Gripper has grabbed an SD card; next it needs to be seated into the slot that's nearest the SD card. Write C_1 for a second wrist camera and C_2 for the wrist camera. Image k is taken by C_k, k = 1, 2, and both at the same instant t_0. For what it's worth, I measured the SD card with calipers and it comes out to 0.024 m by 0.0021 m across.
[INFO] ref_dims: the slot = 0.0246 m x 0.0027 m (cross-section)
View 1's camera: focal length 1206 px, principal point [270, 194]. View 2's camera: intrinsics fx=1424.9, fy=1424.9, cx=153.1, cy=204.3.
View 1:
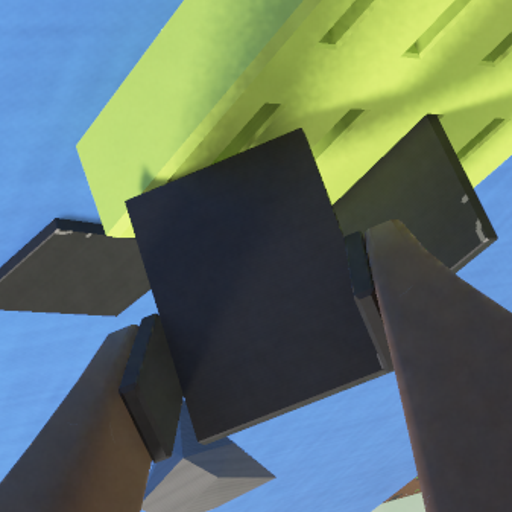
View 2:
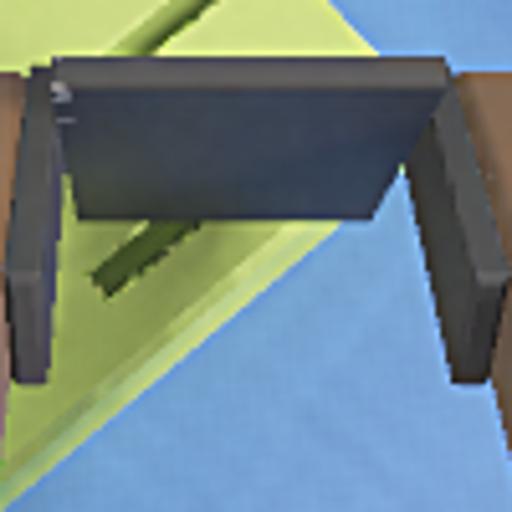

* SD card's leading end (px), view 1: [214, 166]
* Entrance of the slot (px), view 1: [222, 164]
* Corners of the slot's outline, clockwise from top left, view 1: [265, 105], [283, 106], [183, 216], [167, 216]
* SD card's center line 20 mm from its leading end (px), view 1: [264, 312]
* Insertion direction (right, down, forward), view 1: [-0.35, -0.83, 0.43]
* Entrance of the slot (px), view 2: [213, 190]
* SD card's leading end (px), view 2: [223, 210]
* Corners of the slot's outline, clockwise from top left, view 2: [88, 272], [314, 85], [336, 109], [109, 297]
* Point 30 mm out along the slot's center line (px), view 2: [208, 76]
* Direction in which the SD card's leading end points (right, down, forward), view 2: [0.00, 0.27, 0.96]
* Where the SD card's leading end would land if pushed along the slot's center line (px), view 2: [223, 212]
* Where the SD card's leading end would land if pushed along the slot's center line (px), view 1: [212, 161]

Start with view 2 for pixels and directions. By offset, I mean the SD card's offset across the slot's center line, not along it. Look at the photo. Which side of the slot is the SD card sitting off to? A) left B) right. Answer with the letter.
B

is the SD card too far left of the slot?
no

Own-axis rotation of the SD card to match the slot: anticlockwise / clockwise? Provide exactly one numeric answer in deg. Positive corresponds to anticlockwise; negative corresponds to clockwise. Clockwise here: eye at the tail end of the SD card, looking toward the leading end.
40

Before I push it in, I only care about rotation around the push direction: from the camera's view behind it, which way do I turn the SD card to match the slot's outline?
Counterclockwise

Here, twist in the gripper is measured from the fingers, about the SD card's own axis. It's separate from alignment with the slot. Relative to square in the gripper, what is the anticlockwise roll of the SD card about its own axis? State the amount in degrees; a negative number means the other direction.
0

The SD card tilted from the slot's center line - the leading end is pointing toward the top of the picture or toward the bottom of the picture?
Down

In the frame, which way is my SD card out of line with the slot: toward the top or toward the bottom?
bottom

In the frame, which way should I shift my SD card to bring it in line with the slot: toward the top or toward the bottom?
top

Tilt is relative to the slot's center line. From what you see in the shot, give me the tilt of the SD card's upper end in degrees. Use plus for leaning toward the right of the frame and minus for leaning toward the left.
3°

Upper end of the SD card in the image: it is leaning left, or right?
right

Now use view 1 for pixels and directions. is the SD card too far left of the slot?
yes

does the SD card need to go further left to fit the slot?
no
